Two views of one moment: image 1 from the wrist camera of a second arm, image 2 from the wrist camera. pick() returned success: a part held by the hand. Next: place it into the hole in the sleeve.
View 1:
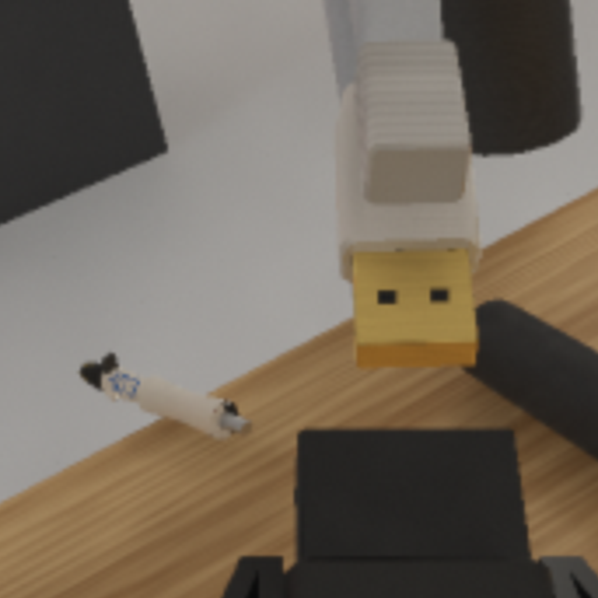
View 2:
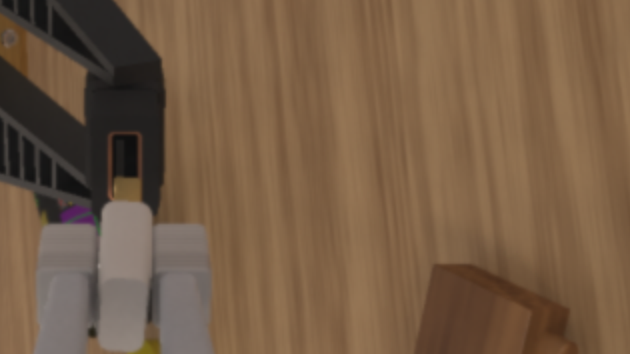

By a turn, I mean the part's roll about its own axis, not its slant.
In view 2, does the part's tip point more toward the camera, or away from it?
Away
